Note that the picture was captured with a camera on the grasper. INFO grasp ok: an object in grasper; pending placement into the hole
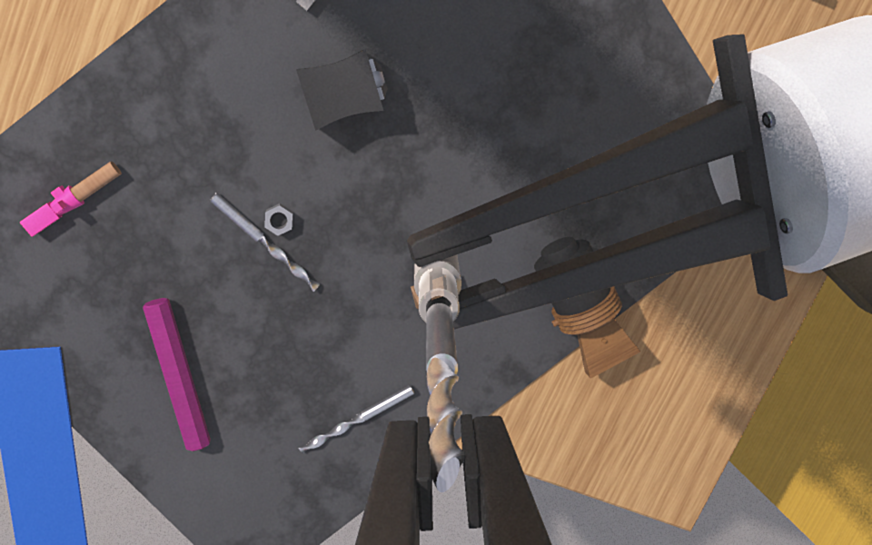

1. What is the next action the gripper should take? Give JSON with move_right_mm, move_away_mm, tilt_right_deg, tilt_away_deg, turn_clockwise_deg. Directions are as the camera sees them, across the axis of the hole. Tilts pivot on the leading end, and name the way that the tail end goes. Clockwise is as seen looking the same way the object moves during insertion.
{"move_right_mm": 0.0, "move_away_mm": 0.0, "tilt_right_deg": 0, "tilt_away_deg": 0, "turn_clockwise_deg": 0}

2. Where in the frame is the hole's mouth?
(439, 308)

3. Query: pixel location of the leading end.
(439, 315)

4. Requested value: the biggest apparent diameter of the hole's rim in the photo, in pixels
26 px

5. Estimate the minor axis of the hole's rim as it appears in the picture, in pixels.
25 px

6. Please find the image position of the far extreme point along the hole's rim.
(439, 320)

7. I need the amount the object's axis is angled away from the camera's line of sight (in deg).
18 degrees

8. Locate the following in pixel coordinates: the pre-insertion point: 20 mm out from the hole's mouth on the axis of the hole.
(440, 333)

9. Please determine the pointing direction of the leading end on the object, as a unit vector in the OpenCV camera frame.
[-0.01, -0.27, 0.96]

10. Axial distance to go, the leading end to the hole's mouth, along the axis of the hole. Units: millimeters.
5.6 mm

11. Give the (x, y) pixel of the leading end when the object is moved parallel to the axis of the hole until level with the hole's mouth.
(439, 308)

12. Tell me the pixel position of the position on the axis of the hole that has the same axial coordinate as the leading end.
(439, 315)
